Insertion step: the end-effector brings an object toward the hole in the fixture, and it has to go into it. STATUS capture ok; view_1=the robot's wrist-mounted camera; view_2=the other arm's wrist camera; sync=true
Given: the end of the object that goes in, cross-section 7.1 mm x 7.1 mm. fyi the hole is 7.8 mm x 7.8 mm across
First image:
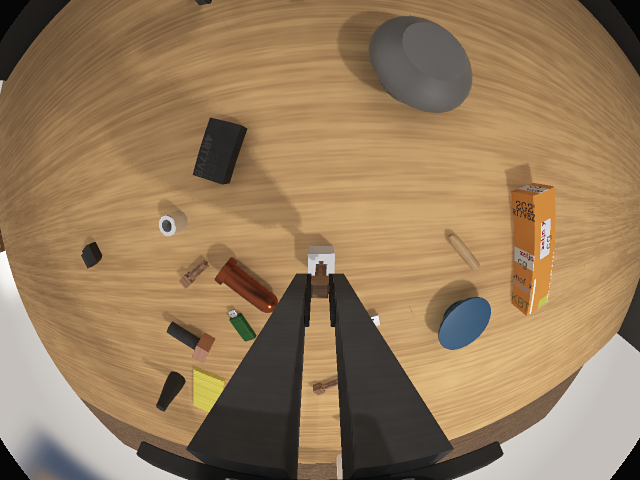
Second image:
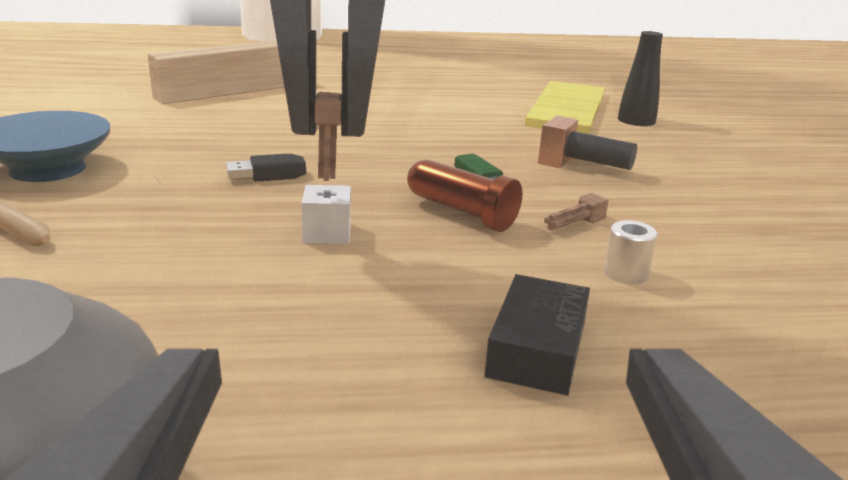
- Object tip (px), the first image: (321, 266)
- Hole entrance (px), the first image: (321, 266)
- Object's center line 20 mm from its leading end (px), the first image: (320, 279)
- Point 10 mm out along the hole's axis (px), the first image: (321, 272)
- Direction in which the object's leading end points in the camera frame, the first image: [0.03, -0.29, 0.96]
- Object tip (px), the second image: (326, 177)
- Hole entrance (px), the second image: (326, 194)
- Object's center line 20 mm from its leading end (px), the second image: (328, 131)
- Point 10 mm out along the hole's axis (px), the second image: (326, 171)
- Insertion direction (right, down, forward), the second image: [-0.05, 0.90, 0.44]
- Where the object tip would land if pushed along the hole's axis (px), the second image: (326, 197)
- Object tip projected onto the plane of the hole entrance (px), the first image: (321, 261)
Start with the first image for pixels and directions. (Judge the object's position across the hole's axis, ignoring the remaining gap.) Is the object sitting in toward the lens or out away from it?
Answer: in
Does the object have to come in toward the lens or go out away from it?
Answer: out
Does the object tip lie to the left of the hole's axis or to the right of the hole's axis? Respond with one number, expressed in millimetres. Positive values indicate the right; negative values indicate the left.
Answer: -0.1
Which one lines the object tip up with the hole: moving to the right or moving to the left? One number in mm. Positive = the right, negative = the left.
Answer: 0.1
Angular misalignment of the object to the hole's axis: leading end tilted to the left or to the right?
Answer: Right
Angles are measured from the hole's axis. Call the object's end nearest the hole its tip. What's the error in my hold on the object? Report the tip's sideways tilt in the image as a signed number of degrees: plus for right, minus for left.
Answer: 2°
